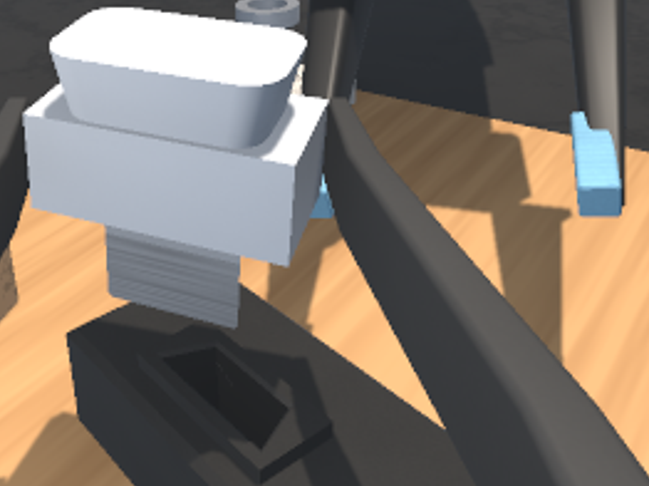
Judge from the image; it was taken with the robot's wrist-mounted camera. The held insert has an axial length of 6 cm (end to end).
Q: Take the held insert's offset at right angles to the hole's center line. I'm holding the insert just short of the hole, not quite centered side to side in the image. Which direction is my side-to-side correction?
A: Rightward.
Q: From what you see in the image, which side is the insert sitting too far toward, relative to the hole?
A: The left
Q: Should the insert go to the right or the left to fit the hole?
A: It should go to the right.
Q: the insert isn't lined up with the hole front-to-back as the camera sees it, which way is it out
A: back, away from the camera
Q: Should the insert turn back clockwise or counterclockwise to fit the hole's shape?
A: clockwise
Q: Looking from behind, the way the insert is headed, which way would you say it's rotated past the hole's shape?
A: Counterclockwise.
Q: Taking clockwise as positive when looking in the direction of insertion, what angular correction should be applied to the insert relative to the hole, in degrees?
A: 34°
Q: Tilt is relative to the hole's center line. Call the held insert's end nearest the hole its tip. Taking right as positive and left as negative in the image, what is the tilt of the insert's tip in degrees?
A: -4°
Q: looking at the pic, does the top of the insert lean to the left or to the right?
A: right
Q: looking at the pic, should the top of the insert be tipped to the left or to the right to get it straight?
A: left
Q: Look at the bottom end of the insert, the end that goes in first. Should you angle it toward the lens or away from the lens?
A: toward
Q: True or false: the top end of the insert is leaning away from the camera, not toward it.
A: False
